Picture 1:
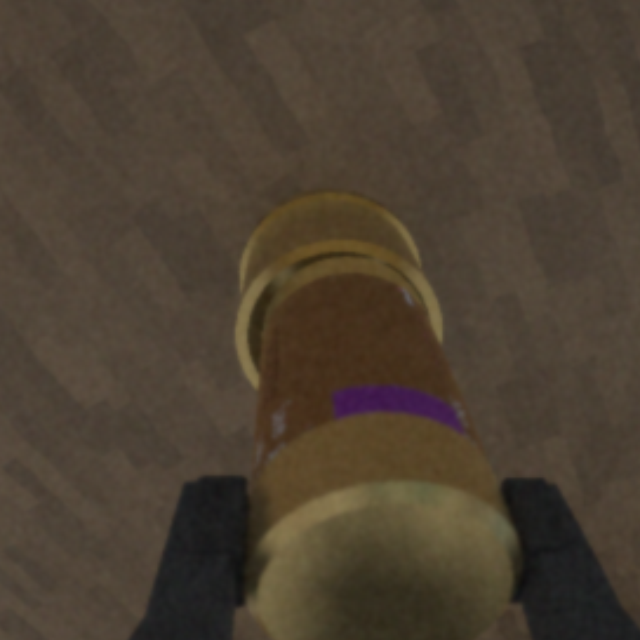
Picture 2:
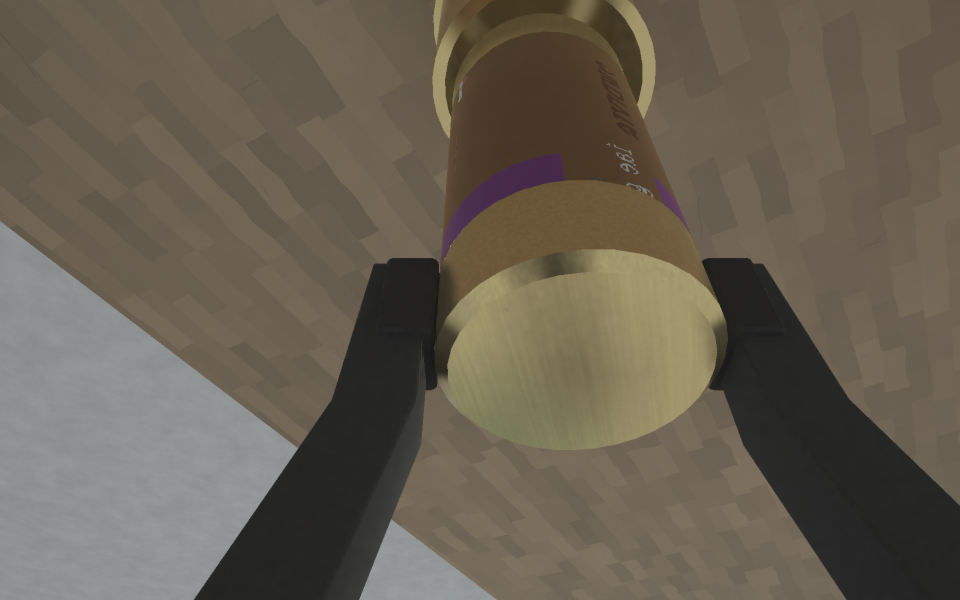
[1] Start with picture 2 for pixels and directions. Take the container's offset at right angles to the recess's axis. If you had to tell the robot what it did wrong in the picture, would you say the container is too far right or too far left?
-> I'd say it's too far left.
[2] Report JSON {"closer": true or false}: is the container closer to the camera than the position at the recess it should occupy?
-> {"closer": false}
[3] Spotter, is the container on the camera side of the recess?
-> No
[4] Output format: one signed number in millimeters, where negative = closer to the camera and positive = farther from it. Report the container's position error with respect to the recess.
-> 2.2
